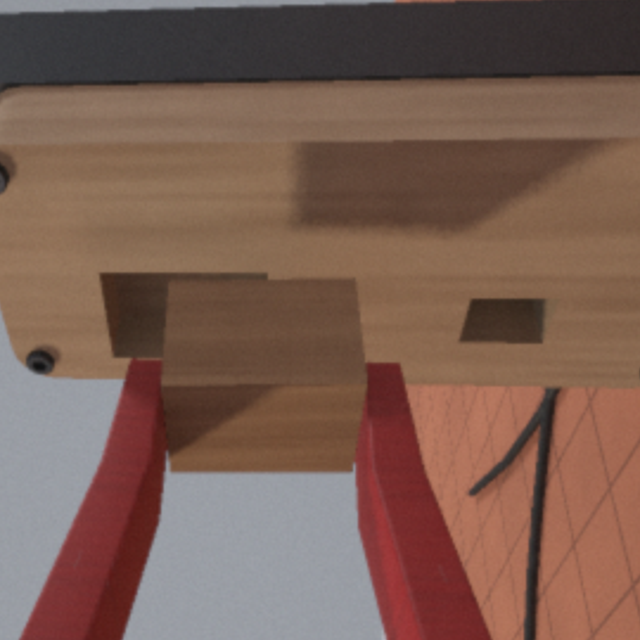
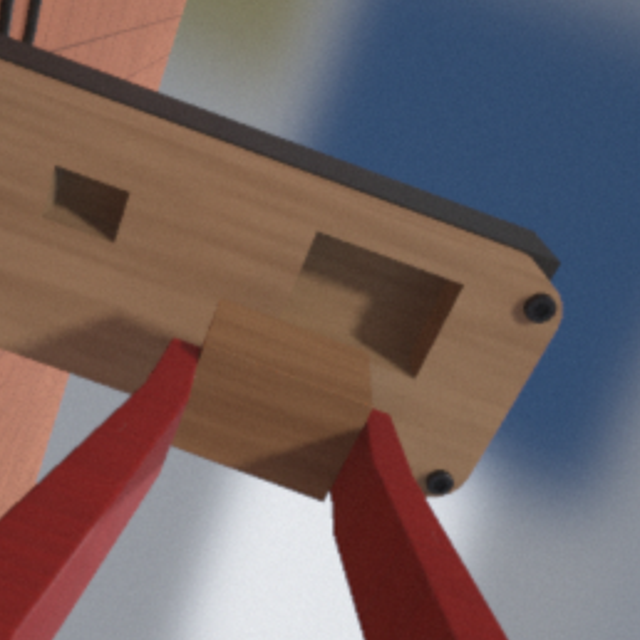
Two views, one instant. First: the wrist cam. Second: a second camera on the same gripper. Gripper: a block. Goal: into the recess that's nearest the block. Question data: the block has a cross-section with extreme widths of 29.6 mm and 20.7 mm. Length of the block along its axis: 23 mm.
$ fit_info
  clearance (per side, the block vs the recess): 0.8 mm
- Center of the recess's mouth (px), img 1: (185, 318)
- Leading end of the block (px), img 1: (260, 327)
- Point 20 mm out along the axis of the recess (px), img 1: (177, 394)
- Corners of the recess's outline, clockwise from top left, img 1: (98, 272), (267, 273), (264, 360), (113, 357)
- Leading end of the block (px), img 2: (274, 371)
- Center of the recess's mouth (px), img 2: (367, 307)
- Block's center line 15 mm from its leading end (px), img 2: (269, 405)
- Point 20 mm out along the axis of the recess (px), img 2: (375, 345)
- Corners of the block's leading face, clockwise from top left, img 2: (220, 297), (368, 352), (325, 441), (185, 388)
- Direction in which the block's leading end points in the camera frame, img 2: [0.16, -0.45, 0.88]
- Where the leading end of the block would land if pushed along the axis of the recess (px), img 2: (276, 339)
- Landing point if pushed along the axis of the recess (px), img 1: (262, 264)
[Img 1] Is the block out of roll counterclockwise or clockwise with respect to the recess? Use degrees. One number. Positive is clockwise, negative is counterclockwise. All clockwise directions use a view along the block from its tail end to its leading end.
0
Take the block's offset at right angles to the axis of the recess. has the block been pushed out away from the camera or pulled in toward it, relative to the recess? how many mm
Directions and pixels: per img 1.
pulled in toward the camera, 14.2 mm
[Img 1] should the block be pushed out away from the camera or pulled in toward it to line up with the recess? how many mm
pushed out away from the camera, 14.2 mm
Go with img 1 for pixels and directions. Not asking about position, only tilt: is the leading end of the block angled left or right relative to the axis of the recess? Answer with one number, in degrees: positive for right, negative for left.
-2
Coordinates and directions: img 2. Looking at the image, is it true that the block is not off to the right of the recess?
Yes
